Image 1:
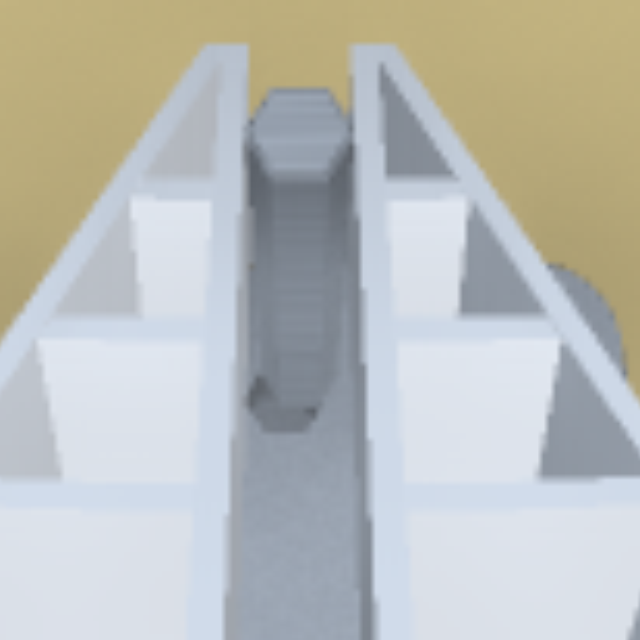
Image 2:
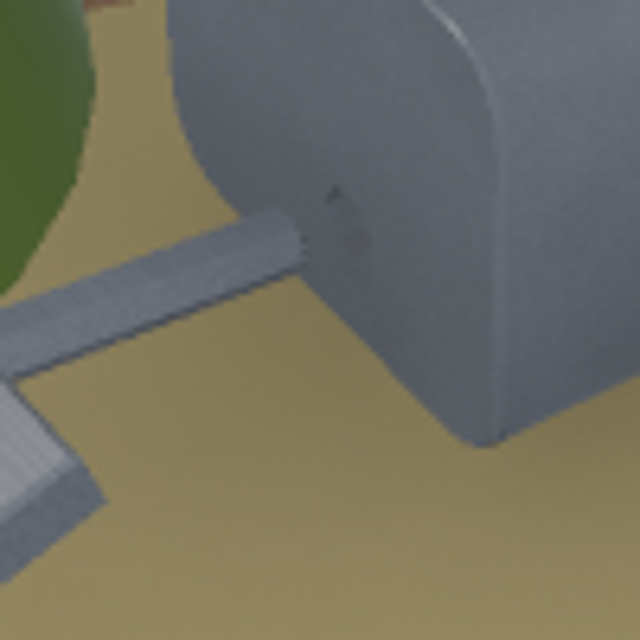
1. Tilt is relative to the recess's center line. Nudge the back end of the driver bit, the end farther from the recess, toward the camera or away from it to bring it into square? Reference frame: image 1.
Away from it
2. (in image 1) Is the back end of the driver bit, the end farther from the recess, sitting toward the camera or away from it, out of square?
Toward the camera
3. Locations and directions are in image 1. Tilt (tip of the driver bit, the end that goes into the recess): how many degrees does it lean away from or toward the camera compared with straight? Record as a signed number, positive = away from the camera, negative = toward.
8°
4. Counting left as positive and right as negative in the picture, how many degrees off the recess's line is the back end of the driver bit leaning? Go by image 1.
2°
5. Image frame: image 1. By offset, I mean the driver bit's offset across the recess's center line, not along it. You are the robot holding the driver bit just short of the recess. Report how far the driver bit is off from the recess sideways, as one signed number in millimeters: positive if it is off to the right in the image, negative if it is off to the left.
+1.1 mm
